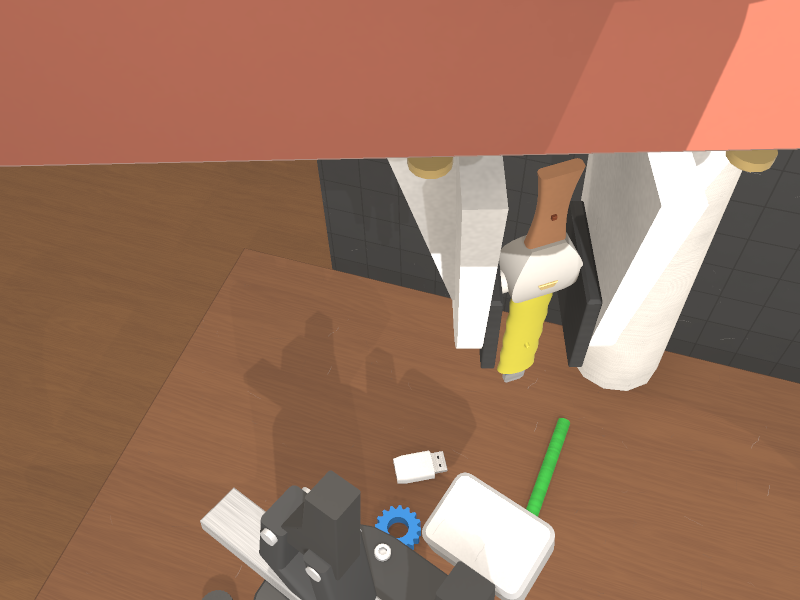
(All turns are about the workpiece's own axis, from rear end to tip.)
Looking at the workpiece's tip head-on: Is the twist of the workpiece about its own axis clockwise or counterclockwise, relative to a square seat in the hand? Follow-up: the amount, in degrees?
18.4° clockwise
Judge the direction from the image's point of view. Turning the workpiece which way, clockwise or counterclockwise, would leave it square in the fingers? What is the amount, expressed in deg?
18.4° clockwise
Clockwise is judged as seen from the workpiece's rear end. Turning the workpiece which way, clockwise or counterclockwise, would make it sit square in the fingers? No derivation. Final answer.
Clockwise
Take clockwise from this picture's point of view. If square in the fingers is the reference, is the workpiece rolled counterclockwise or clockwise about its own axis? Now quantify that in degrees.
18.4° counterclockwise
